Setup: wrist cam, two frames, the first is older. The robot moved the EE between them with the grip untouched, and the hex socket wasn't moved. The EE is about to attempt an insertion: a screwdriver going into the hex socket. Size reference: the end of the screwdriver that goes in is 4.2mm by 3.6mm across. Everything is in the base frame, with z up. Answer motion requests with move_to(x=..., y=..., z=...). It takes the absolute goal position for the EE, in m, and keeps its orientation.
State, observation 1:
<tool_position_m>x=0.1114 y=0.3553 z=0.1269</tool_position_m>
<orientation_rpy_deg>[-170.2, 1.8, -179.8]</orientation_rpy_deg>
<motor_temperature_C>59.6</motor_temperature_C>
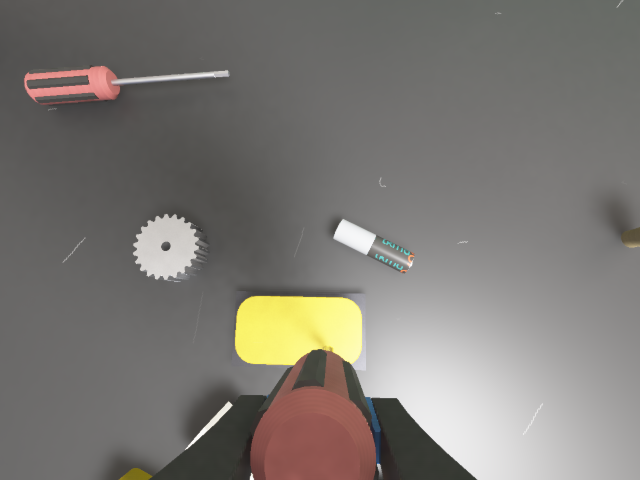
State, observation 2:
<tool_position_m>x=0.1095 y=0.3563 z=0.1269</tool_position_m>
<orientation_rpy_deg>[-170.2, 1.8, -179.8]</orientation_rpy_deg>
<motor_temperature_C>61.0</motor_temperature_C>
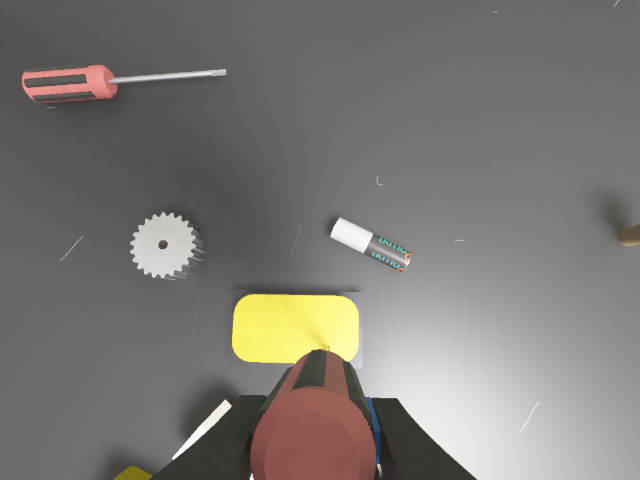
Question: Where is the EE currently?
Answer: x=0.1095 y=0.3563 z=0.1269
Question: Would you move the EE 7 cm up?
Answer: move_to(x=0.1095, y=0.3563, z=0.1969)
